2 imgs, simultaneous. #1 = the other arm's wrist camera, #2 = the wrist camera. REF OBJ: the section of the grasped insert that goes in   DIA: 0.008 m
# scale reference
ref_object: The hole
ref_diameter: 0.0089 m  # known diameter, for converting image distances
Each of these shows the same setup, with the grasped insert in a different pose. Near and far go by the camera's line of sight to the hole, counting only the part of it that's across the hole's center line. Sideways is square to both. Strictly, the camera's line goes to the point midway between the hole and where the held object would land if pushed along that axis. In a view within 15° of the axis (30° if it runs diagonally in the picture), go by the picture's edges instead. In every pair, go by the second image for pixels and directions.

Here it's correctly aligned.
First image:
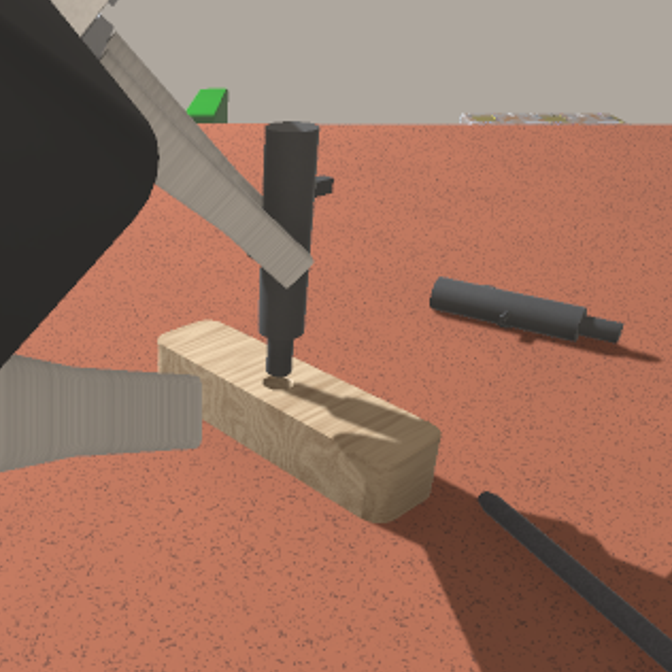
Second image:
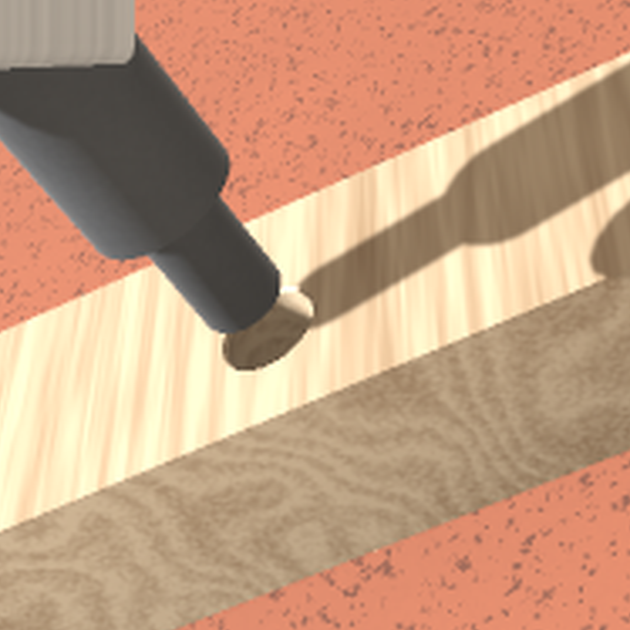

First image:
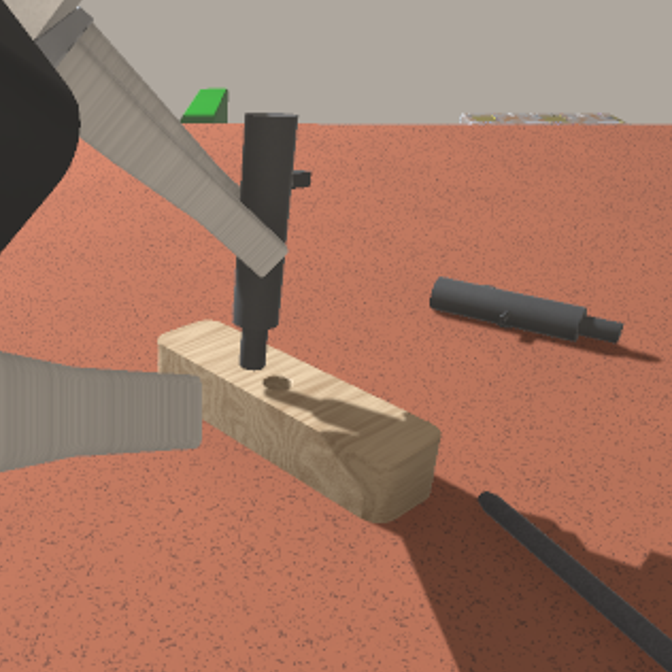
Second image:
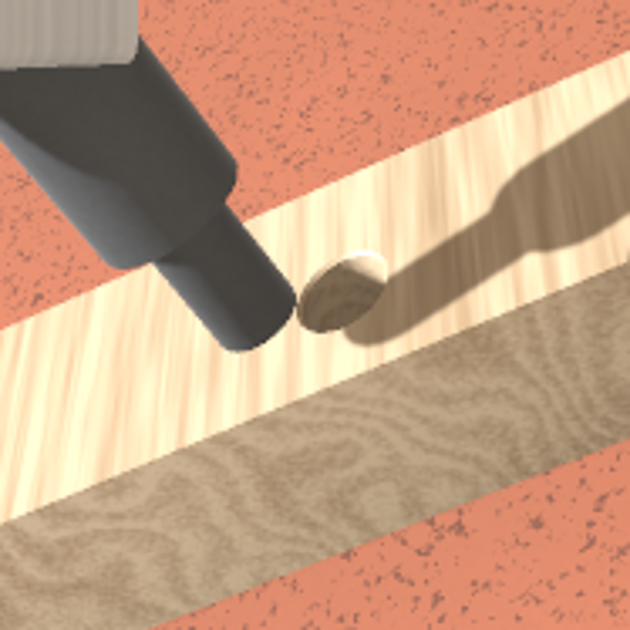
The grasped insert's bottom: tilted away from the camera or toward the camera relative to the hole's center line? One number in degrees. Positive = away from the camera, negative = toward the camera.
-6.2
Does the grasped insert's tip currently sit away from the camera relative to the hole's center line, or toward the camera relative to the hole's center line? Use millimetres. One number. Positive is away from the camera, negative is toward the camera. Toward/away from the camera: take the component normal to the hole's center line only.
-4.1
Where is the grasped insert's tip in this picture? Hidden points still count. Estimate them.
x=259, y=319
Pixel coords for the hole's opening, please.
x=342, y=290
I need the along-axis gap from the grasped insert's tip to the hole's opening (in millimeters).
6.4 mm
